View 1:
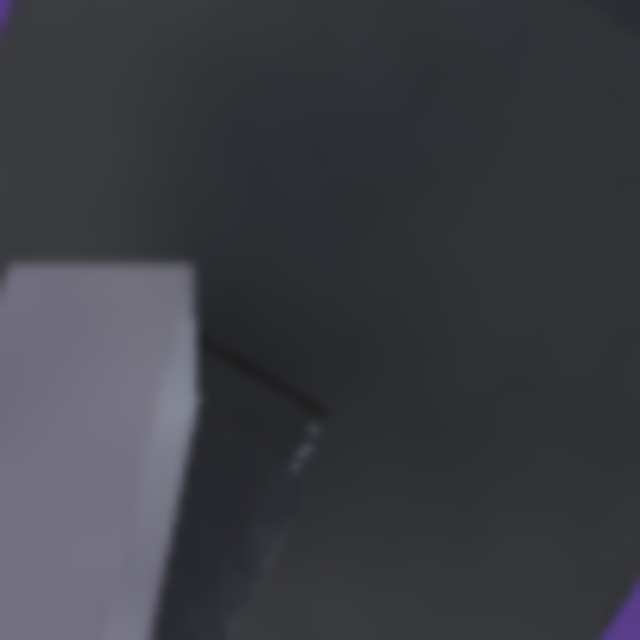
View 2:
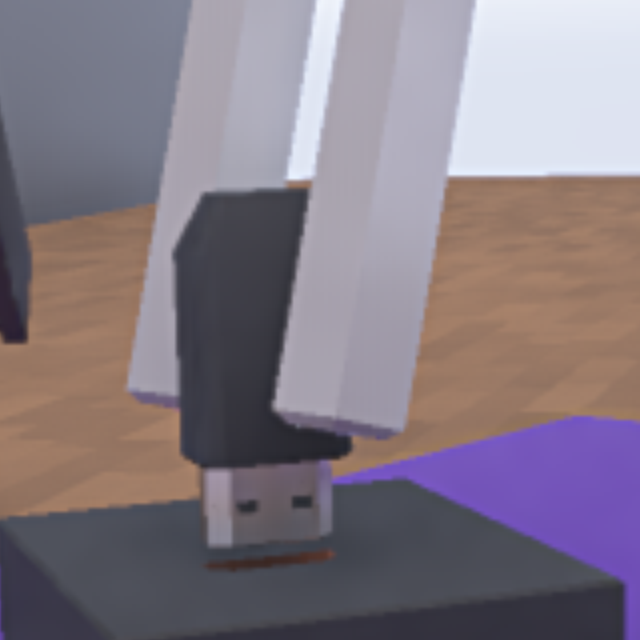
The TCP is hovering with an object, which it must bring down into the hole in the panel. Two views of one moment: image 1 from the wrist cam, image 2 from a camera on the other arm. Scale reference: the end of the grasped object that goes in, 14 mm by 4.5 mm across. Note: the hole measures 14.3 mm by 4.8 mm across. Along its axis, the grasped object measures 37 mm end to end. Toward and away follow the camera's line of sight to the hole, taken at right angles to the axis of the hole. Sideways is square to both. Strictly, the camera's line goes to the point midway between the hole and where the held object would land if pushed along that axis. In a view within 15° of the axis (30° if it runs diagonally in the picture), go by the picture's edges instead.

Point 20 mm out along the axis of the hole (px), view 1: (90, 560)
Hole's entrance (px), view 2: (271, 561)
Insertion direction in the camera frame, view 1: [0.28, -0.30, 0.91]
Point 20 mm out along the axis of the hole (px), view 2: (265, 375)
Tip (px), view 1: (217, 386)
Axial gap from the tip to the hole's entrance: 2.1 mm
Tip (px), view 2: (269, 539)
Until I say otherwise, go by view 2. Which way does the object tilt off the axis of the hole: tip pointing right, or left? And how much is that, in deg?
Left, 0.1 deg
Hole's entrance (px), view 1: (220, 381)
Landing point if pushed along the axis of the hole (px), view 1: (229, 369)
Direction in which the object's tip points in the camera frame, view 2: [0.03, 0.98, 0.17]
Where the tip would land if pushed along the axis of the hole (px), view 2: (270, 558)
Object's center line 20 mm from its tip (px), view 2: (263, 354)
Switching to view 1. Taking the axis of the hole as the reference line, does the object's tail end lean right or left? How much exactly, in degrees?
Right, 0.1 deg
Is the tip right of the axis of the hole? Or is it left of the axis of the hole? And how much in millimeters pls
Right, 0.1 mm
